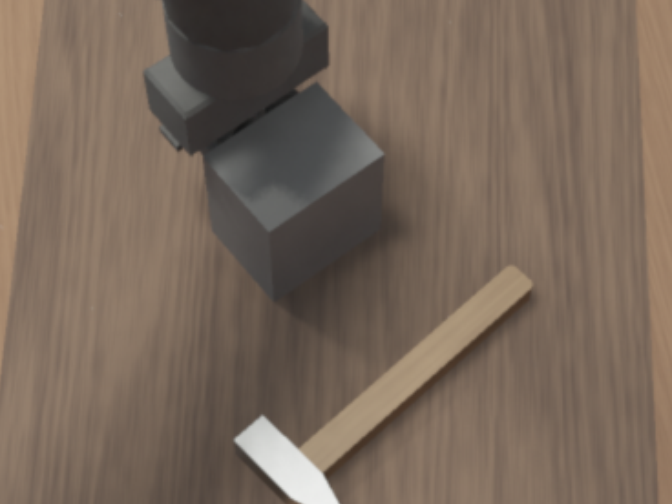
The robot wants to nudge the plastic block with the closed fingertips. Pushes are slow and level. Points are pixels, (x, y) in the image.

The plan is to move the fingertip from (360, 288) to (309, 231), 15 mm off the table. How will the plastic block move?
It slides along with almost no turn.
